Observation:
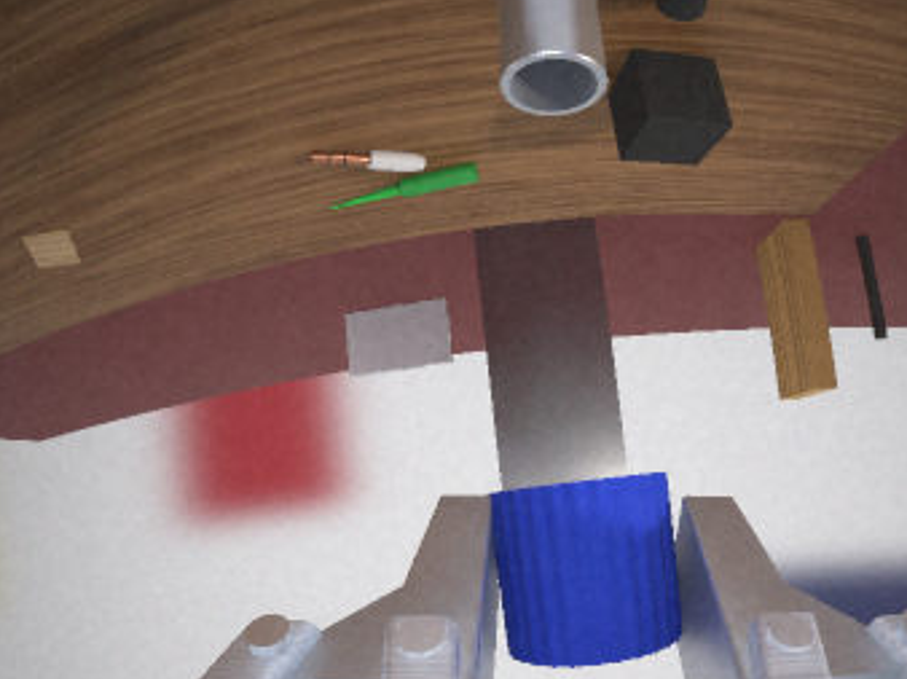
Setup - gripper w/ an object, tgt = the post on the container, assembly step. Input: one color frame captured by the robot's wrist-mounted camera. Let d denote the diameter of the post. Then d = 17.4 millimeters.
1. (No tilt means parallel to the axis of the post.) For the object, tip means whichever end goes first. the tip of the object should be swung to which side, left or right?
right

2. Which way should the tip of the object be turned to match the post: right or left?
Right

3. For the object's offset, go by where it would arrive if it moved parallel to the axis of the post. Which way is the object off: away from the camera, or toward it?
toward

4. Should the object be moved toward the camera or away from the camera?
away from the camera

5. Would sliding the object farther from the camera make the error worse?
No

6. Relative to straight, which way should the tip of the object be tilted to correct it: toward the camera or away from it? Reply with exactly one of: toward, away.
away

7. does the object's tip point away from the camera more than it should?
no
